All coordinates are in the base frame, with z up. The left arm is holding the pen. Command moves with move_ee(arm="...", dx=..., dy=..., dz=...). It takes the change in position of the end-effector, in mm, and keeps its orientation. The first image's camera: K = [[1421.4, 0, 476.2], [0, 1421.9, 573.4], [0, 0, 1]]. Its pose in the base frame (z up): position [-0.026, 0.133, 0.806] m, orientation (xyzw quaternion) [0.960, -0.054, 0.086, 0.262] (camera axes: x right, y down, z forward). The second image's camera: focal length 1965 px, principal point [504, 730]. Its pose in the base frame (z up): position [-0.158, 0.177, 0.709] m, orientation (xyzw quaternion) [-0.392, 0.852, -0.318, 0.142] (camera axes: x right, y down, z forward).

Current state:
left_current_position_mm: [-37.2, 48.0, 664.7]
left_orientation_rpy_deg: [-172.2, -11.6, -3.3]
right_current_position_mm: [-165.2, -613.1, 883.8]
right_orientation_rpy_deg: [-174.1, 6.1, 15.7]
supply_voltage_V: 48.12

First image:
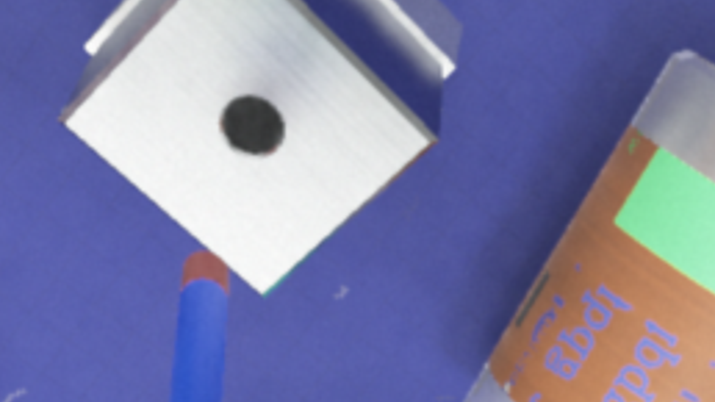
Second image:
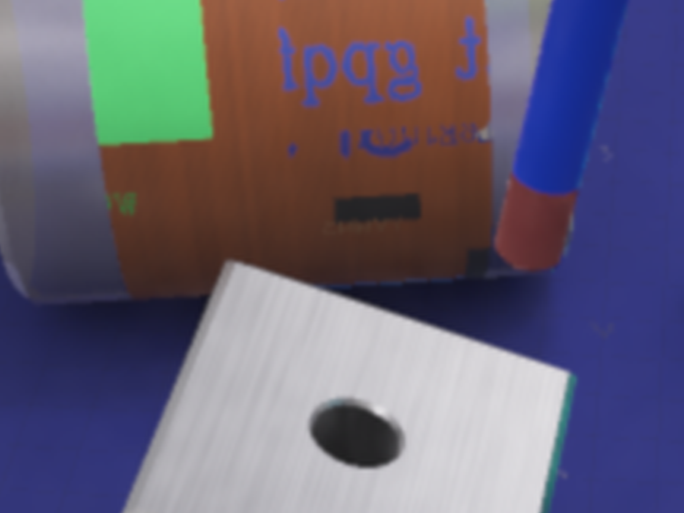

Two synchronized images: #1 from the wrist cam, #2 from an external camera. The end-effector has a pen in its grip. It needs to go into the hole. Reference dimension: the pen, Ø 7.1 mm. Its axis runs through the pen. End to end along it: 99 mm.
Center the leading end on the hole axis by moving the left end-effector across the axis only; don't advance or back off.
move_ee(arm="left", dx=5.2, dy=10.9, dz=3.1)

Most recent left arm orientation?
[-172.2, -11.6, -3.3]
